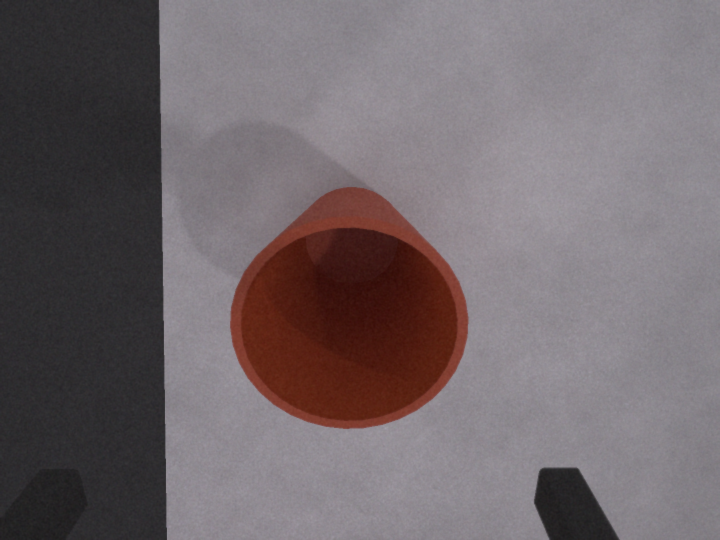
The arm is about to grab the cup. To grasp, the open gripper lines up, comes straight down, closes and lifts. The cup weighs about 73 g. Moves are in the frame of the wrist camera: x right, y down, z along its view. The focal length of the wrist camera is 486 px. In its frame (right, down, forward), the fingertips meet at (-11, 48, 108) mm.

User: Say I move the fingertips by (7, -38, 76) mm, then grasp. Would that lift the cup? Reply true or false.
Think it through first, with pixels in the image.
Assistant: Open fingertips: (218, 296) and (482, 296)
Their height above the table: 77 mm
Way in: clear.
The fingers overlap it by 26 mm from their tips.
Width at the pads: 77 mm
Once gripped, the pads press on it head-on.
Weight: about 73 g
Center of mass: (351, 272), 4 mm horizontally from the middle of where it's gripped
The pads can hold that.
Answer: true

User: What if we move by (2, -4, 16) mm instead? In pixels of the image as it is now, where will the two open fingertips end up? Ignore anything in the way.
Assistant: (130, 441) and (521, 439)
